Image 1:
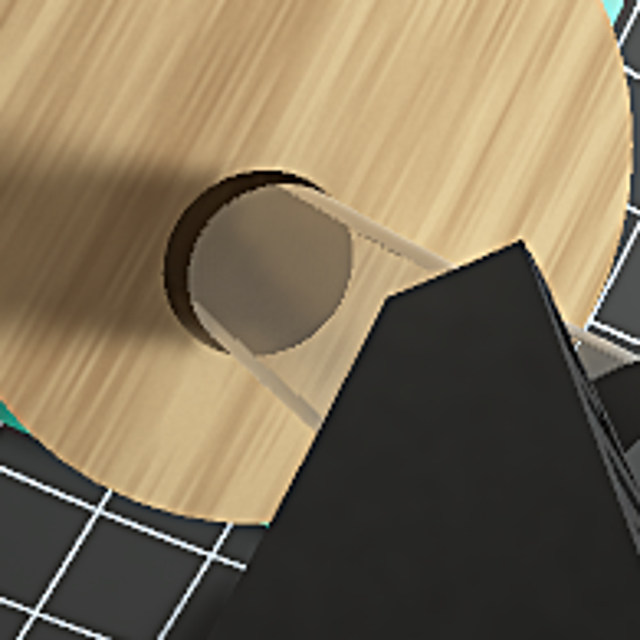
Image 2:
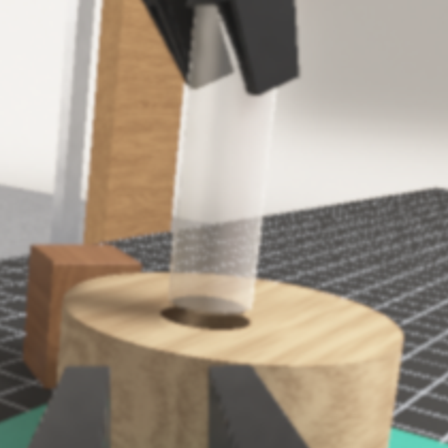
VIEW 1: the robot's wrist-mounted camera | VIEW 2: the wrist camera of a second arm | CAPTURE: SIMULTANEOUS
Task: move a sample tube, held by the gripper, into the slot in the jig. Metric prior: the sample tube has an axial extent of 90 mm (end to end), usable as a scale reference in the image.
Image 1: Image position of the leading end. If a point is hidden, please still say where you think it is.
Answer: (276, 270)
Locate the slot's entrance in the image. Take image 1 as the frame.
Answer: (260, 264)
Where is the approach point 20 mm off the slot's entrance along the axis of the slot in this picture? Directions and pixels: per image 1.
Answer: (320, 309)
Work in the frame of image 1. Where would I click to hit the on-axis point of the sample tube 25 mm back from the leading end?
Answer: (356, 329)
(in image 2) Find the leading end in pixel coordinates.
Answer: (209, 305)
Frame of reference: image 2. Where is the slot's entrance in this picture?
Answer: (205, 317)
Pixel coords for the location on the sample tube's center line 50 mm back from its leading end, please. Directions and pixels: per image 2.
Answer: (228, 124)
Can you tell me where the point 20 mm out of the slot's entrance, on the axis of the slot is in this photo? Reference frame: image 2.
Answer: (212, 247)
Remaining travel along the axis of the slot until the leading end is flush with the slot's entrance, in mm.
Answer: 3.6 mm
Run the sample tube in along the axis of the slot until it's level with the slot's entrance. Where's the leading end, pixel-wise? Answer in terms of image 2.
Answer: (208, 317)
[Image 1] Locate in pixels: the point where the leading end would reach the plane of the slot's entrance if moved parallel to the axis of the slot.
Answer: (266, 263)
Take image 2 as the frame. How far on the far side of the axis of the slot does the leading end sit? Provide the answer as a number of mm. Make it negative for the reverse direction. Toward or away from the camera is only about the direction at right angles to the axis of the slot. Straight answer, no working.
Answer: +0.1
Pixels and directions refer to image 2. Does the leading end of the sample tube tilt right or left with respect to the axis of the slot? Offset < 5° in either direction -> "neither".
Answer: neither
